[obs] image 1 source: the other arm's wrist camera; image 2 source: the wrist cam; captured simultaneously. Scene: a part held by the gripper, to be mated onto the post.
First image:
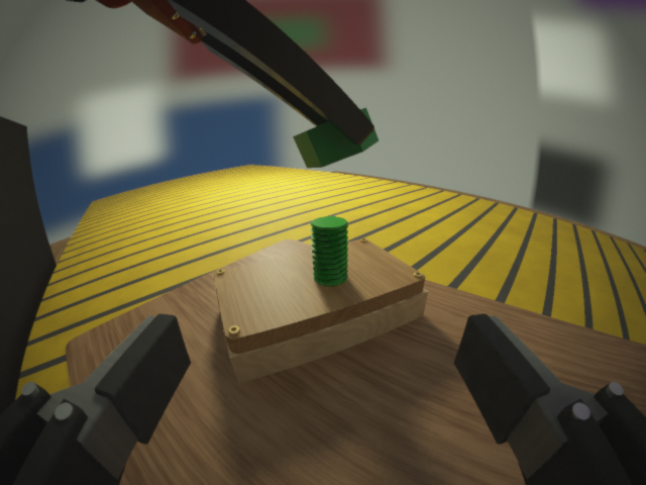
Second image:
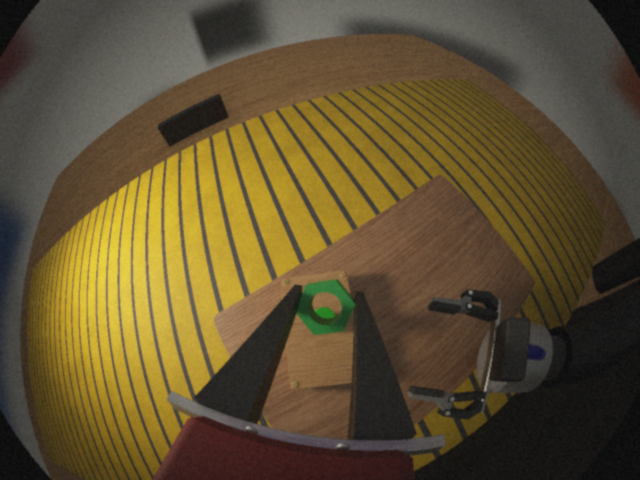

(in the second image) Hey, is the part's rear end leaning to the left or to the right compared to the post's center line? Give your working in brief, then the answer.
Lower end at [327, 303]
20 mm back along its center line: [324, 308]
If it were straight, that would be at [326, 299]
The difference has a component of 2.2 px to the left
At about 1.38 px/mm, that's 2.2 / 1.38 = 1.6 mm
Its rear end leans asin(1.6 / 20) = 5° that way, so its lower end points to the right
Answer: Left
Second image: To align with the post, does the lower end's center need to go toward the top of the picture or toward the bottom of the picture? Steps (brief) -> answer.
Lower end at [327, 303], post at [323, 318]
Gap along the axis ≈ 41.1 mm
Pushed straight on, it lands at [328, 310]
Its miss has a component of 7.1 px toward the top of the picture
Scale that way ≈ 0.99 px/mm
Offset = 7.1 / 0.99 = 7.2 mm
Answer: Down
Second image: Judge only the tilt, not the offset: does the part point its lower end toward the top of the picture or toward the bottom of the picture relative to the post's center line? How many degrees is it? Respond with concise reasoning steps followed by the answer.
Lower end at [327, 303]
20 mm back along its center line: [324, 308]
If it were straight, that would be at [326, 299]
The difference has a component of 9.4 px toward the bottom of the picture
At about 1.34 px/mm, that's 9.4 / 1.34 = 7.0 mm
Its rear end leans asin(7.0 / 20) = 20° that way, so its lower end points toward the top of the picture
Answer: Up, 20°
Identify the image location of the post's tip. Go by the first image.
[329, 221]
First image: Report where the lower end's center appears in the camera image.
[342, 154]
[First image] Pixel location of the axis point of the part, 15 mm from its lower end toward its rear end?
[332, 130]
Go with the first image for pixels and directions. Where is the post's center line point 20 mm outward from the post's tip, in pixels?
[328, 189]
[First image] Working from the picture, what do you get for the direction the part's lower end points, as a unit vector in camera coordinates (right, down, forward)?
[0.39, 0.83, 0.40]
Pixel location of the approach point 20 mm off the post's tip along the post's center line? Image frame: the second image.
[322, 315]
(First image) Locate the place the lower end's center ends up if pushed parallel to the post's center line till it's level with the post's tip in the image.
[343, 222]
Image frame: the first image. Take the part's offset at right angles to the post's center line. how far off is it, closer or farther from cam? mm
closer, 2.3 mm
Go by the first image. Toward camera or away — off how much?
2.3 mm toward the camera.
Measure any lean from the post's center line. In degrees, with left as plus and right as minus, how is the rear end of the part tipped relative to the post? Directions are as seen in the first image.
+21°
